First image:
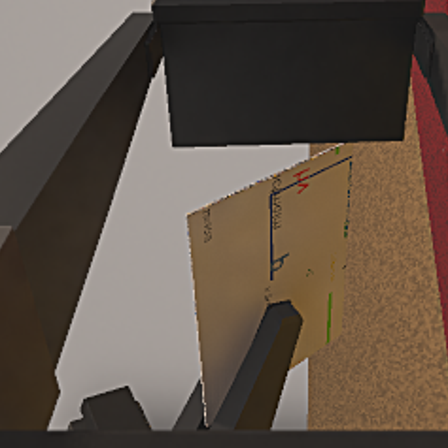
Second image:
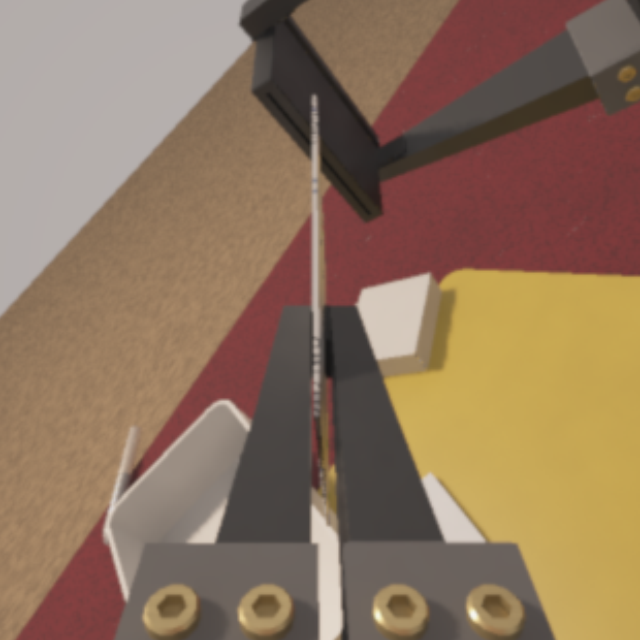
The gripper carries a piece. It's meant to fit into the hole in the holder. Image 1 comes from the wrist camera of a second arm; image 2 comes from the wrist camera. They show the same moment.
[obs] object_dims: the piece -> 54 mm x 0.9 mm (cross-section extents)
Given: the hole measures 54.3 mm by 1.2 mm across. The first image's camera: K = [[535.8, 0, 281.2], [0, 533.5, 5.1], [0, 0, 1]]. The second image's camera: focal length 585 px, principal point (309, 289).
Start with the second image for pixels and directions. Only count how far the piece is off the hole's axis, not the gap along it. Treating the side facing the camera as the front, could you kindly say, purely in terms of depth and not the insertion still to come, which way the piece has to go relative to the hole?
Toward the back

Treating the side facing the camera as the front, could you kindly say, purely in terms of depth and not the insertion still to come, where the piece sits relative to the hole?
In front of it

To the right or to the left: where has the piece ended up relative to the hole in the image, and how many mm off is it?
To the left, 1 mm

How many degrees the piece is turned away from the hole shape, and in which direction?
31.6° clockwise

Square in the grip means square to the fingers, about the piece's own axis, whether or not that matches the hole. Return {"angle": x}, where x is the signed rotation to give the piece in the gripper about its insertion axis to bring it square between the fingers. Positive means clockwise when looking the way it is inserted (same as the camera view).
{"angle": 2.9}

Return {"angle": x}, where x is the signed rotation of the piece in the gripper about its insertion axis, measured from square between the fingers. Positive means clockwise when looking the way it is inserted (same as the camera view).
{"angle": -2.9}
